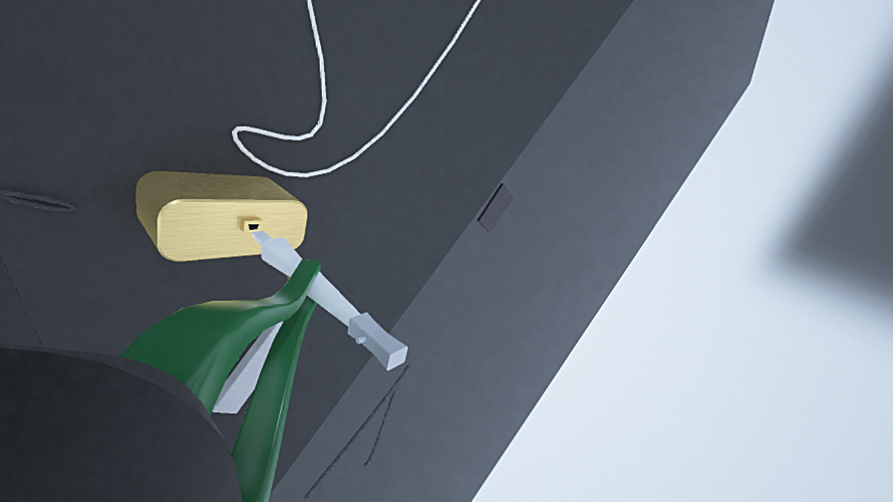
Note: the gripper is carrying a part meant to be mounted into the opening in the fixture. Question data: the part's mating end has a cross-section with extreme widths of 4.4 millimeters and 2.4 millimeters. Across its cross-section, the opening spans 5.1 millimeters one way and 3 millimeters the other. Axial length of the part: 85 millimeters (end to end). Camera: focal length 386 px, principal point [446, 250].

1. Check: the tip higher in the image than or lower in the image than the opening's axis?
Higher
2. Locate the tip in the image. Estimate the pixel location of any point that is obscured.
[257, 234]
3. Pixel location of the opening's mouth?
[253, 227]
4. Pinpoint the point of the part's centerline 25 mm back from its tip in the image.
[288, 262]
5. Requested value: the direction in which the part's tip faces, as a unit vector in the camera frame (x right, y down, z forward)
[-0.72, -0.42, 0.55]
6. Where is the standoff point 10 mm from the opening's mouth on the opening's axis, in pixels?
[262, 235]
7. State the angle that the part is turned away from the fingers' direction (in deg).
46
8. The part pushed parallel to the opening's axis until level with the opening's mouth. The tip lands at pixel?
[226, 203]
